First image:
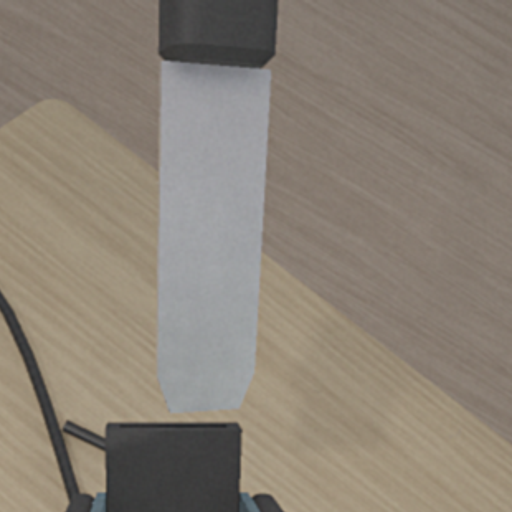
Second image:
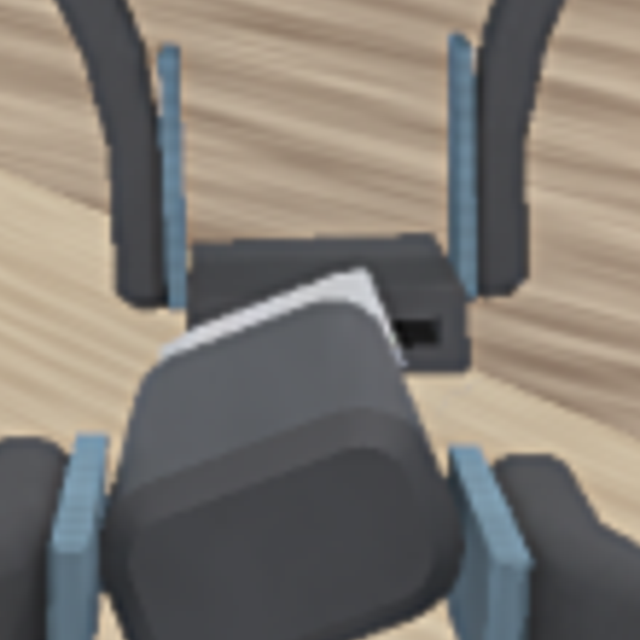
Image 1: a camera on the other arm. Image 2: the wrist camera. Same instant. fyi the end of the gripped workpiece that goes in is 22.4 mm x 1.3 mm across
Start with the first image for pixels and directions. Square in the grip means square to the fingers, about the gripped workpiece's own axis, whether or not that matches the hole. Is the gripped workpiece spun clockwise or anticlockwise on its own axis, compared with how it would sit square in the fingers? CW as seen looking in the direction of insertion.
anticlockwise
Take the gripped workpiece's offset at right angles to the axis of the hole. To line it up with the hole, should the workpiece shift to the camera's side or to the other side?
the other side
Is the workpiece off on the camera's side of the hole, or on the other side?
the camera's side
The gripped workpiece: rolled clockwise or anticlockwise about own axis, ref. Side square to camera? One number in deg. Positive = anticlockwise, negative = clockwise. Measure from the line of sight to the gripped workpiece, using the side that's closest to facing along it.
23.4
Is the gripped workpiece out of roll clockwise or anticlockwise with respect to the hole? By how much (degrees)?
19.0° anticlockwise
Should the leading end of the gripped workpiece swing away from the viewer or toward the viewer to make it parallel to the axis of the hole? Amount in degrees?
2.4° toward
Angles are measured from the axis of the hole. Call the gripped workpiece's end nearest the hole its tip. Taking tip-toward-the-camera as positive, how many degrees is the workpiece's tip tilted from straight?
-2.4 degrees
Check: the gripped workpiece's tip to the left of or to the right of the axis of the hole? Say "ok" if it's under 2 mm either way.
right
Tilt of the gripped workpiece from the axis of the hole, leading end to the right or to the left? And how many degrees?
0.7° left
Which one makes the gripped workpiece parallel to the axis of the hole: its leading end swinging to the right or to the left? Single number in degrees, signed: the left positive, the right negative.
-0.7
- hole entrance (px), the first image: x=173, y=426
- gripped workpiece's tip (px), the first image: x=204, y=410
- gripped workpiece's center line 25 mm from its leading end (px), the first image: x=208, y=291
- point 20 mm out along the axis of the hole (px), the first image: x=173, y=335
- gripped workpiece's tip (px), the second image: x=265, y=305
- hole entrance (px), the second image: x=328, y=336
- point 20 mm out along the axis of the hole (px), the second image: x=336, y=371
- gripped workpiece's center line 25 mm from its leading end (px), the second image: x=267, y=336
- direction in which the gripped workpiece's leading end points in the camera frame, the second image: [0.00, -0.16, 0.99]
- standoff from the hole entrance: 4.3 mm
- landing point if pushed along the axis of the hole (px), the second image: x=264, y=298
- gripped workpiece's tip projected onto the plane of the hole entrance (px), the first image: x=204, y=430
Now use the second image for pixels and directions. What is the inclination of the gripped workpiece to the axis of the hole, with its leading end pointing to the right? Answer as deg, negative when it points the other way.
0.6
